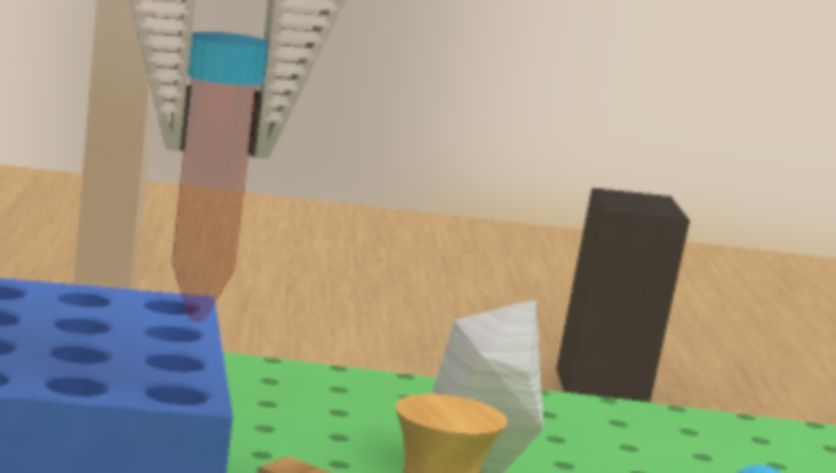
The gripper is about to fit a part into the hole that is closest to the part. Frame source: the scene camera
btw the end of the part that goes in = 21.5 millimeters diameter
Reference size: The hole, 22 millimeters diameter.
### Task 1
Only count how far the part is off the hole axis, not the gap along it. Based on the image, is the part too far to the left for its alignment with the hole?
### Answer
No

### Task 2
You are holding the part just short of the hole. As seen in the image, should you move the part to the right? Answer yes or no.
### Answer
No
